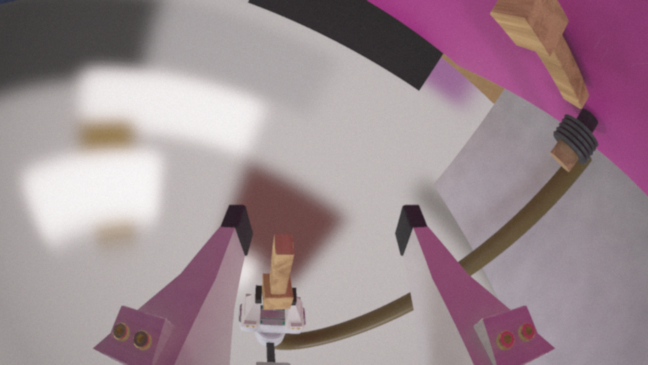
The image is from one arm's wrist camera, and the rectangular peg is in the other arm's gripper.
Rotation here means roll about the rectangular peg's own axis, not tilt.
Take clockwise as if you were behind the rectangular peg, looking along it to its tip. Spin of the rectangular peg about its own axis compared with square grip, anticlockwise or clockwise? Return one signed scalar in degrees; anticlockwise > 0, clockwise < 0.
-5
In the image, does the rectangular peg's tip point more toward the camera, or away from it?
Toward
